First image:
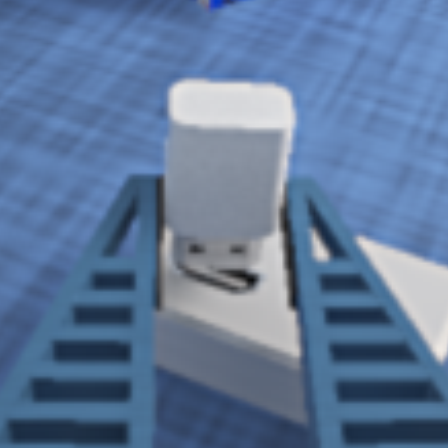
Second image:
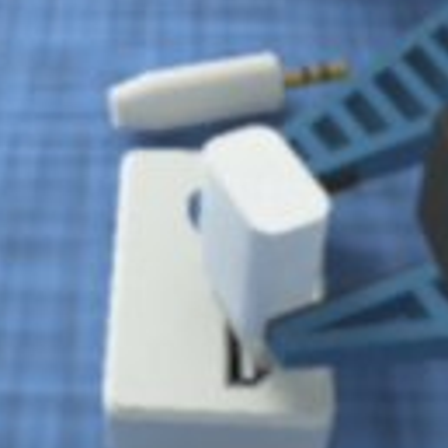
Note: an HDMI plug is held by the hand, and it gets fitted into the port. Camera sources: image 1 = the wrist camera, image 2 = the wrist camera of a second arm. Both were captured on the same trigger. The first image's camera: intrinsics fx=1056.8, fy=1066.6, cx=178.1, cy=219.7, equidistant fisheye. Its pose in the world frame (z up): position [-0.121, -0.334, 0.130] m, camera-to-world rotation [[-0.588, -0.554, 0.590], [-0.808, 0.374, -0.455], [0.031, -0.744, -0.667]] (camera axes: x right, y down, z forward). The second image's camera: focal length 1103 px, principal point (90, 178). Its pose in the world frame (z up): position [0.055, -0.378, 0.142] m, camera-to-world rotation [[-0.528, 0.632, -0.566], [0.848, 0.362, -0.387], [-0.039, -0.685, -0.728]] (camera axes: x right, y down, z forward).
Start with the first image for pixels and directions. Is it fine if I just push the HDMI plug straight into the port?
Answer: No. Twist the HDMI plug 27° clockwise, as seen from its rear end. Then guide it straight in.
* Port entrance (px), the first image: (213, 270)
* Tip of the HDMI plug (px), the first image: (214, 259)
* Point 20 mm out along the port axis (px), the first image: (220, 171)
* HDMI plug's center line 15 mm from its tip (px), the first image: (223, 185)
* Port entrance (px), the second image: (247, 340)
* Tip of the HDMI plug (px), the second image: (248, 329)
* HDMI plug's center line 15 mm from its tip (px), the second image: (256, 257)
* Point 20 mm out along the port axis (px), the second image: (257, 248)
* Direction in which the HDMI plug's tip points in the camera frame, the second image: [0.04, 0.70, 0.71]
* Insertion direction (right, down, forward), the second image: [0.04, 0.68, 0.73]
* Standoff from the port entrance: 2.5 mm
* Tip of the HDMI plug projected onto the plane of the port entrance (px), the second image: (247, 339)
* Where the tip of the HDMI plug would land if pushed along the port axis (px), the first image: (214, 270)
